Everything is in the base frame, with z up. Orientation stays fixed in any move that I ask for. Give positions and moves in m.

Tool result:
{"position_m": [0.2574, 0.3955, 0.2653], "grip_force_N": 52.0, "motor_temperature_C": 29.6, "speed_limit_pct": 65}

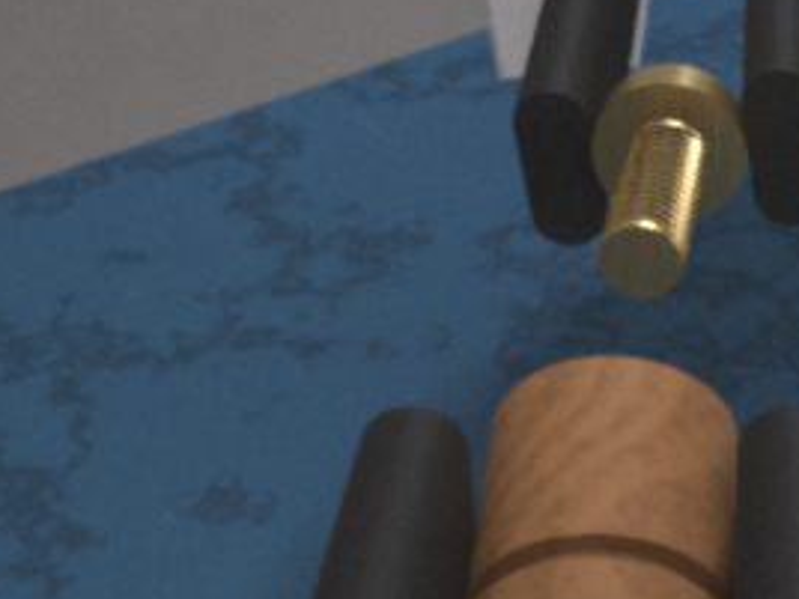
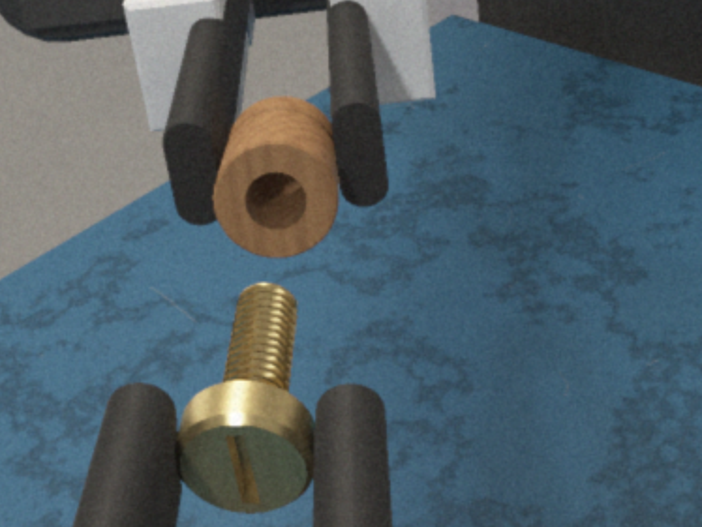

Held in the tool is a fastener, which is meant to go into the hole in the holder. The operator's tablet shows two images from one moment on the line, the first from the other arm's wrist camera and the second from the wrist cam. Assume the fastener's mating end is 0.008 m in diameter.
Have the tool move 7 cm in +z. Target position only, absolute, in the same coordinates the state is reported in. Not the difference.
[0.2574, 0.3955, 0.3353]
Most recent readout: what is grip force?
52.0 N
